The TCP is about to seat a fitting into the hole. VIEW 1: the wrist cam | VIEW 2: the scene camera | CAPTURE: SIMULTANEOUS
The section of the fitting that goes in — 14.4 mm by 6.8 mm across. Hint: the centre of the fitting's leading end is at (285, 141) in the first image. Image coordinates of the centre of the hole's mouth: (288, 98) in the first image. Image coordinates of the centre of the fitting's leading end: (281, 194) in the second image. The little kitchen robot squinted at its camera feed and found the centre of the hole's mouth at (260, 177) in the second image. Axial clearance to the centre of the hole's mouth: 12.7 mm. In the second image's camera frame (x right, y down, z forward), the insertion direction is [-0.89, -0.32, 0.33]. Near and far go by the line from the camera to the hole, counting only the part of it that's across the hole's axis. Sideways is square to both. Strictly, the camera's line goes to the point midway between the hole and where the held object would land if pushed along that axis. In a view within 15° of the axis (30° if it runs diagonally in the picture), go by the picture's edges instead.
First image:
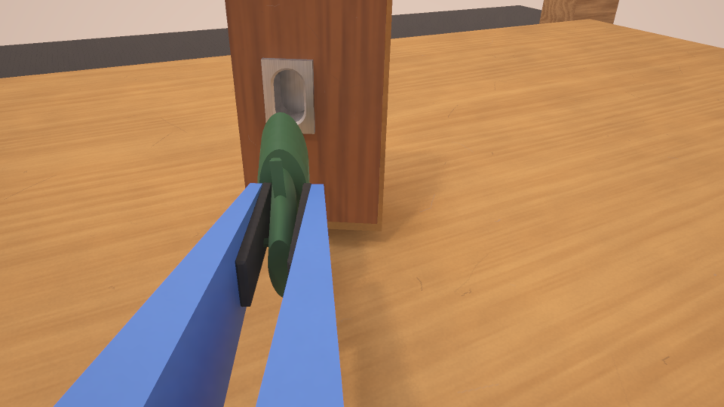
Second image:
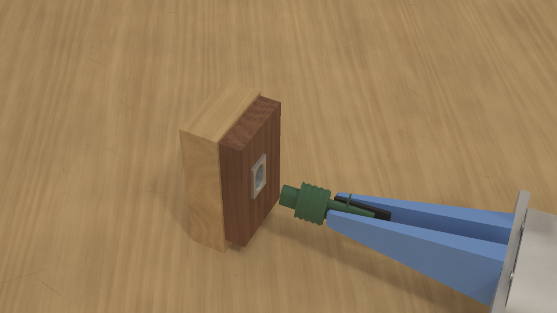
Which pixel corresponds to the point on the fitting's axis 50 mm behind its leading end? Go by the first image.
(282, 264)
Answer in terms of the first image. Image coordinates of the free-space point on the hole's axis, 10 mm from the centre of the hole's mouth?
(282, 109)
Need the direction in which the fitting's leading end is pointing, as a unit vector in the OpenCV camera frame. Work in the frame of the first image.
[-0.11, -0.60, 0.79]
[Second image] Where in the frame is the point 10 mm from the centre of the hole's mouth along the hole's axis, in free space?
(276, 183)
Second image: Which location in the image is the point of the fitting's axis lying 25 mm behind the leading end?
(324, 208)
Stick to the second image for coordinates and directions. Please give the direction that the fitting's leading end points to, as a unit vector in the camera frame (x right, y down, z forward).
[-0.95, -0.30, 0.13]
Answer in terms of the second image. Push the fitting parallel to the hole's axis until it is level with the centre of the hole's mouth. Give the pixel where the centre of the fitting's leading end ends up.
(261, 186)
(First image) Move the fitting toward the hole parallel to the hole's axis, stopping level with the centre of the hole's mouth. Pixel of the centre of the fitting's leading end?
(293, 125)
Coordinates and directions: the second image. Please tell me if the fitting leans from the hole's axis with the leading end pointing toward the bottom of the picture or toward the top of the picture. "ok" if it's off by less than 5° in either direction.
ok
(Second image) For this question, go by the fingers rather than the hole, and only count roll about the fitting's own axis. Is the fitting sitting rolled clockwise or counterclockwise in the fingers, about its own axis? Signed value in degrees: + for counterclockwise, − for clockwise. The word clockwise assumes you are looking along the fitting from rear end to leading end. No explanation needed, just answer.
2
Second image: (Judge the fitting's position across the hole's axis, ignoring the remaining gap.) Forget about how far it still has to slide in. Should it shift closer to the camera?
Yes
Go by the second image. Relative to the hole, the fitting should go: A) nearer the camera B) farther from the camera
A
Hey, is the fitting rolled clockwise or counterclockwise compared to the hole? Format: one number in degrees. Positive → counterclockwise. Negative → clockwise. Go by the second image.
2
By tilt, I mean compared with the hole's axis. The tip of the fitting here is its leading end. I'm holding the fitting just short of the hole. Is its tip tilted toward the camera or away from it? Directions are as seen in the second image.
Toward the camera.
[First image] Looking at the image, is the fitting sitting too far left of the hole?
No
